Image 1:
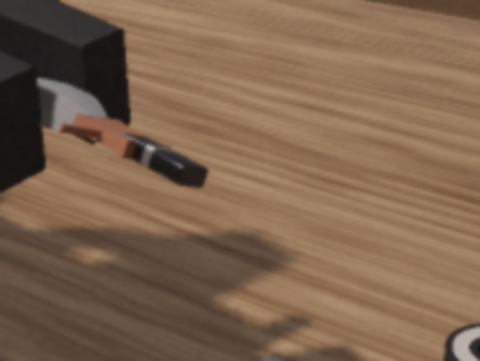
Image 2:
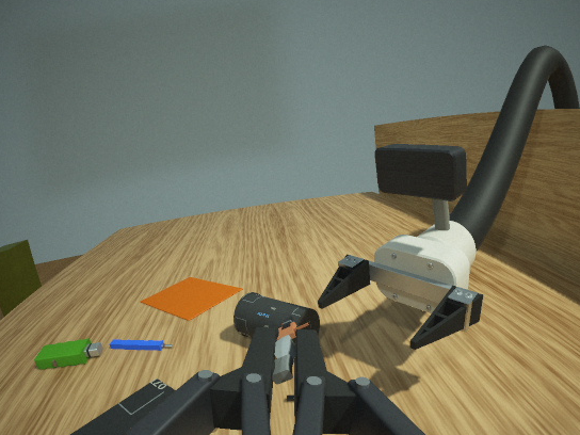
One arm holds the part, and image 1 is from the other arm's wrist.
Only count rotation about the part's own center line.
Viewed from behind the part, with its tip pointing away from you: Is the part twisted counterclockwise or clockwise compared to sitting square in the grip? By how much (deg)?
30° counterclockwise
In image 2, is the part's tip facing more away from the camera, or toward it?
away
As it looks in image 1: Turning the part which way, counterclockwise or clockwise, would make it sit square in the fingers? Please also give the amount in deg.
30° counterclockwise
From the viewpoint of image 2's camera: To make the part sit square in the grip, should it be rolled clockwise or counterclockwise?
clockwise
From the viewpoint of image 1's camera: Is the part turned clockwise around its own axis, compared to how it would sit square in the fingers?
yes
